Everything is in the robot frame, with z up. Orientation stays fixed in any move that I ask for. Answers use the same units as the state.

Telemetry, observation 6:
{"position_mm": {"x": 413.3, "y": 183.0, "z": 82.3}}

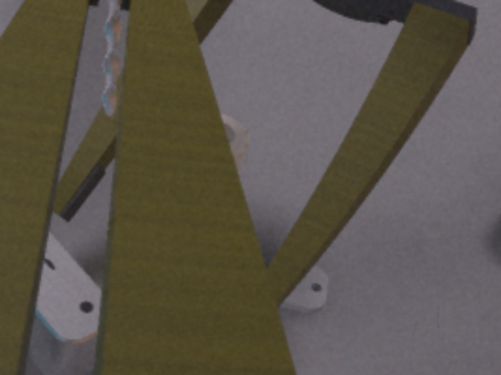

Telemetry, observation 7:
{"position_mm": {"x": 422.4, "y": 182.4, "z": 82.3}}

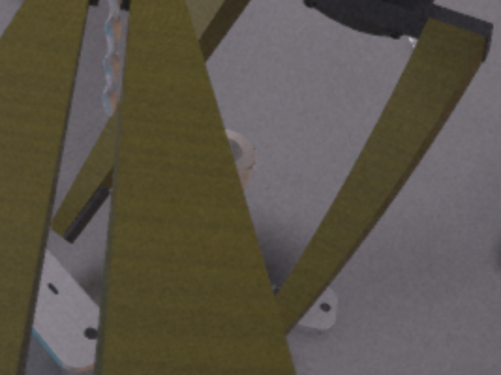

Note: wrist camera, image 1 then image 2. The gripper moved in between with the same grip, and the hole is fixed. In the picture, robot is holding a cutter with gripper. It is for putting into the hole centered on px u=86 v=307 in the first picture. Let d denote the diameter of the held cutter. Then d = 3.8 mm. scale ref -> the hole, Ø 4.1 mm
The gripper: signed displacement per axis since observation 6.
{"x": 9.1, "y": -0.6, "z": 0.0}

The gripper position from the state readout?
{"x": 422.4, "y": 182.4, "z": 82.3}

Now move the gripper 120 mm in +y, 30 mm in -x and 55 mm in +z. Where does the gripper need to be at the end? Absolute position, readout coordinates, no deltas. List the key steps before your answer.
Now at {"x": 422.4, "y": 182.4, "z": 82.3}
Move by {"x": -30.0, "y": 120.0, "z": 55.0}
x: 422.4 - 30.0 = 392.4
y: 182.4 + 120.0 = 302.4
z: 82.3 + 55.0 = 137.3
Answer: {"x": 392.4, "y": 302.4, "z": 137.3}
